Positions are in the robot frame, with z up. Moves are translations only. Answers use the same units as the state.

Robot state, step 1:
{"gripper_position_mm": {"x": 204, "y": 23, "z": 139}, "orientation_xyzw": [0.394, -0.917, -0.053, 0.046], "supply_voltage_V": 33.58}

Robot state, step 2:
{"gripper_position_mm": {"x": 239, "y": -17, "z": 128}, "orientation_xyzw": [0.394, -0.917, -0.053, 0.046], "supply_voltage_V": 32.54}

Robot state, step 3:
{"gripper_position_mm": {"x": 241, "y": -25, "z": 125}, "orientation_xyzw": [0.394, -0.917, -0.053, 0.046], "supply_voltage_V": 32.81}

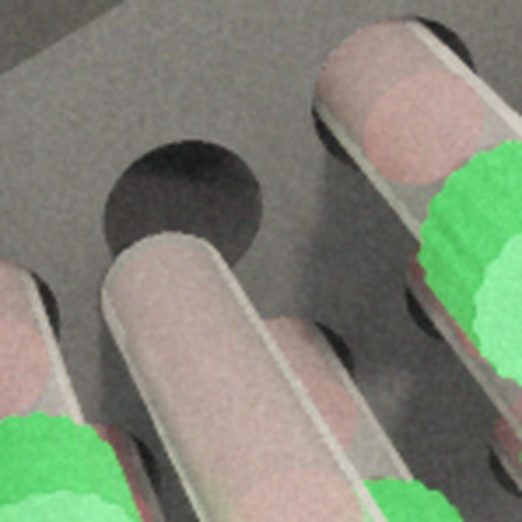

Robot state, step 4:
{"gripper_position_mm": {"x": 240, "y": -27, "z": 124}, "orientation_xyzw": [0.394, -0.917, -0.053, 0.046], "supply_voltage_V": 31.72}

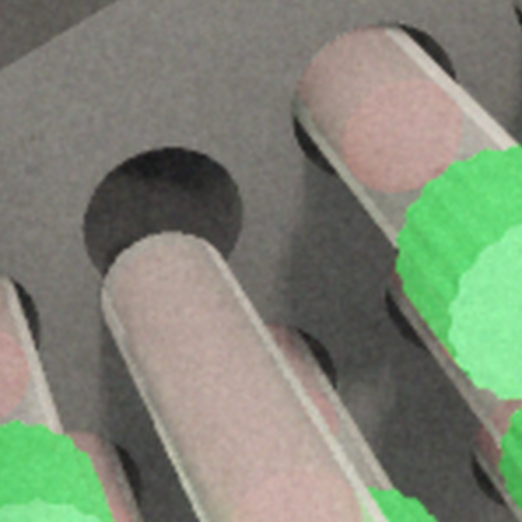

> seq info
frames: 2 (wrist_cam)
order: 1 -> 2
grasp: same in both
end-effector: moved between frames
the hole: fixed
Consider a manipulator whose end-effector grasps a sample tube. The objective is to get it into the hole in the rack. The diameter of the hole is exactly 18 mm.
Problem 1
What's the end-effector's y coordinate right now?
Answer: -27
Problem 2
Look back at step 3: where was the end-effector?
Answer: {"x": 241, "y": -25, "z": 125}
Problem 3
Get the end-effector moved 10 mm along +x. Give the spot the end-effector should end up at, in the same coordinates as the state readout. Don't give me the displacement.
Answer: {"x": 250, "y": -27, "z": 124}
